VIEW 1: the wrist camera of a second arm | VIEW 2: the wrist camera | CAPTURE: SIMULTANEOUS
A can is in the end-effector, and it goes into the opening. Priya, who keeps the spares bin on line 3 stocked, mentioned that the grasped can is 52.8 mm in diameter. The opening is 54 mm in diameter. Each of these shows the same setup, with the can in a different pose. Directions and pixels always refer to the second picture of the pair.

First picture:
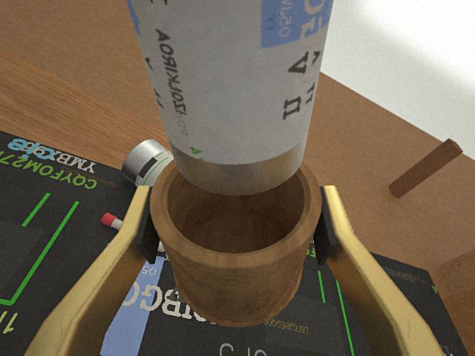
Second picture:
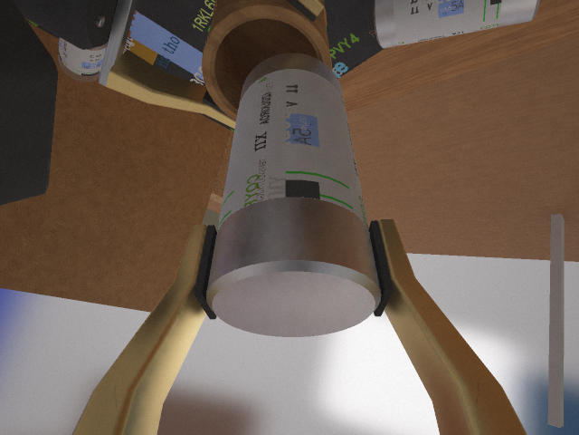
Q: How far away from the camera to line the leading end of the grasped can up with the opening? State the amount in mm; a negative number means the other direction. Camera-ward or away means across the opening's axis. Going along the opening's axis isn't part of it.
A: -9
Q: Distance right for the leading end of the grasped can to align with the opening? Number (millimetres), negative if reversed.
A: -13
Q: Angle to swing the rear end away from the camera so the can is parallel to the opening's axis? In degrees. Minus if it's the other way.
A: 2
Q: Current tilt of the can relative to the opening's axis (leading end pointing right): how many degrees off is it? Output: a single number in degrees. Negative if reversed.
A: 1

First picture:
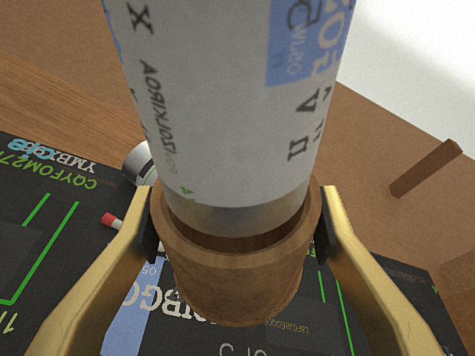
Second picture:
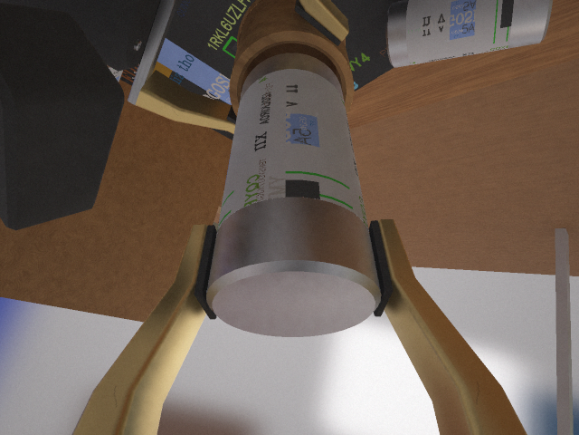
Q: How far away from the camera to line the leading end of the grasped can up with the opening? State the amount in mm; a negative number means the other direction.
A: 0
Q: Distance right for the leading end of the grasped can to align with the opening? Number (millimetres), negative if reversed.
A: 0
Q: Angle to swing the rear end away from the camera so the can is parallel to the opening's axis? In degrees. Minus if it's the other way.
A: 0
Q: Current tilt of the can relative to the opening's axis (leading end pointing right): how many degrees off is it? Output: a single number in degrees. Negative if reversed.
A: 0

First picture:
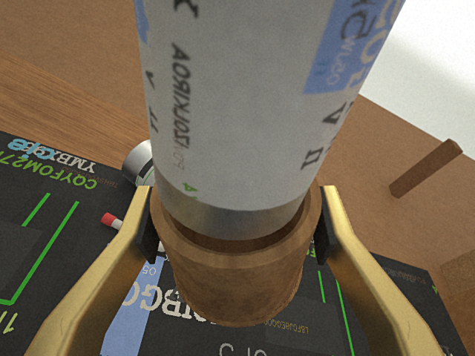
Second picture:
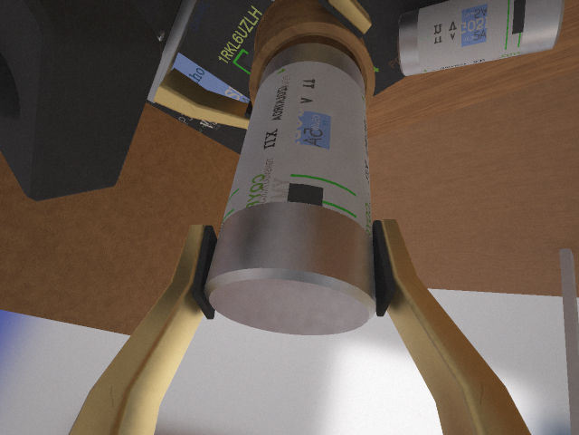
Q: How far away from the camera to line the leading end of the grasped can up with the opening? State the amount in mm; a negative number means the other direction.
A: 3
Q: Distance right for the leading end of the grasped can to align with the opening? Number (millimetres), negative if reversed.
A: 0
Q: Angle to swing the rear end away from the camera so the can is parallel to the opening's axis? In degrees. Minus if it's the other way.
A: -6
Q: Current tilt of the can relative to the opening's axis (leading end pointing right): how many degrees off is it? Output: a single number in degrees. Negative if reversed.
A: 7

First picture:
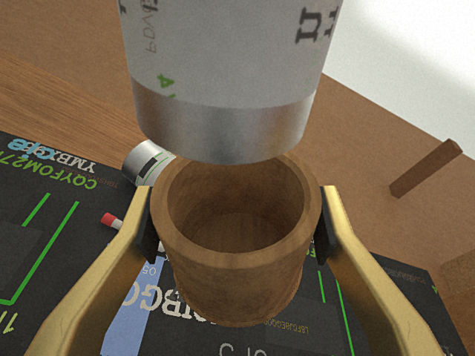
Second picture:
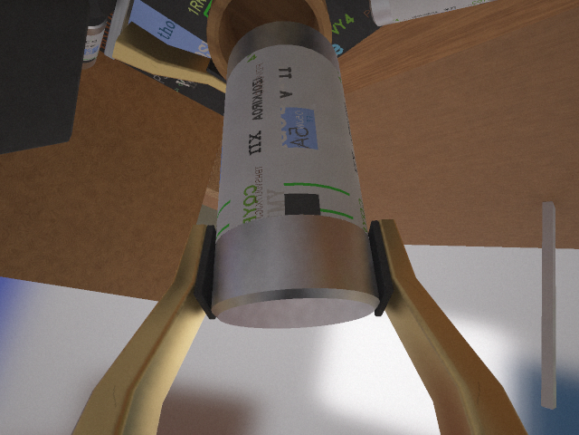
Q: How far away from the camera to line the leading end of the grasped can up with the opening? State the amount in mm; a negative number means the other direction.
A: 0
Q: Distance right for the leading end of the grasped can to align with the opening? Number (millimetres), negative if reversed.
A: -6
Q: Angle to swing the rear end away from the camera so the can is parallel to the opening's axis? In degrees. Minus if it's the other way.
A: -8
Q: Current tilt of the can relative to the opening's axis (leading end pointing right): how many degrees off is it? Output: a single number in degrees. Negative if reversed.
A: -1

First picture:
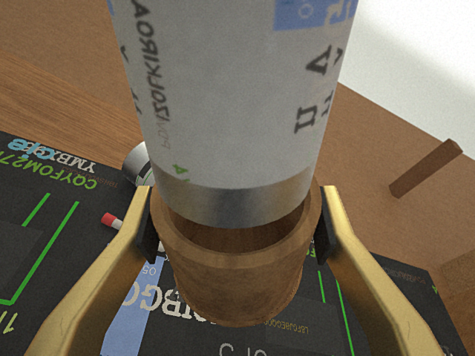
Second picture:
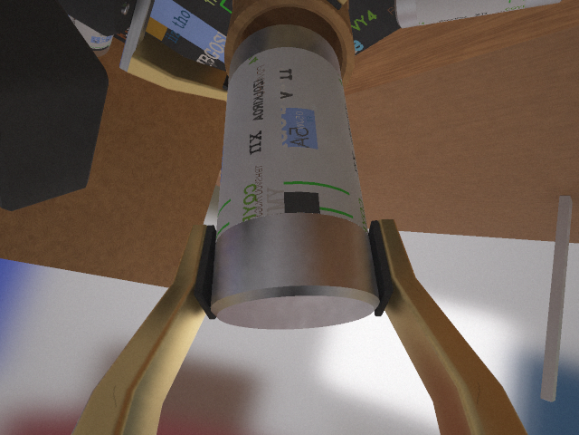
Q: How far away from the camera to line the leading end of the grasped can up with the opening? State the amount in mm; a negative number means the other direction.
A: 2
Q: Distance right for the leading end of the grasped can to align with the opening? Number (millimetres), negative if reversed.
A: 2
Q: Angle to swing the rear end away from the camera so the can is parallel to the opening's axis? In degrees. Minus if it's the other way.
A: -3
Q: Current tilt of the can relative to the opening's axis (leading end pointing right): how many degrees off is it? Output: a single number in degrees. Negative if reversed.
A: -3

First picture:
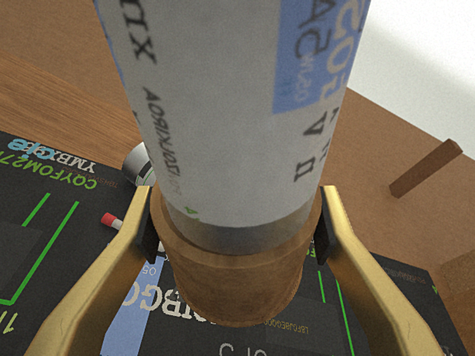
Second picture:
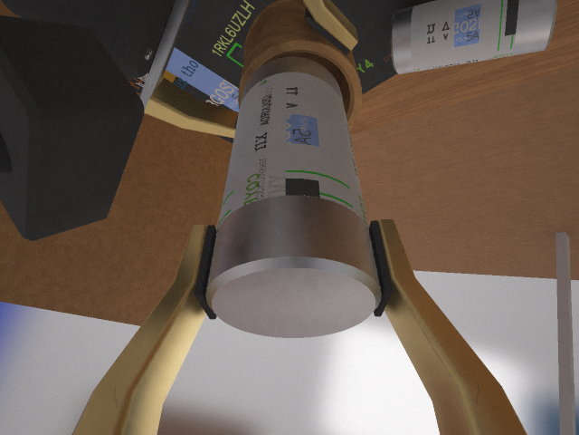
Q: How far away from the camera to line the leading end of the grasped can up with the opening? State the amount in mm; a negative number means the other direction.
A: 1
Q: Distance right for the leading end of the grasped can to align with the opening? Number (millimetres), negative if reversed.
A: 4
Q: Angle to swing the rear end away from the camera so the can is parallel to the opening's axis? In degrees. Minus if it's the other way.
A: 1
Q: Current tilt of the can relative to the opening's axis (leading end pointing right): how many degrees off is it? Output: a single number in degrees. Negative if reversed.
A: 0
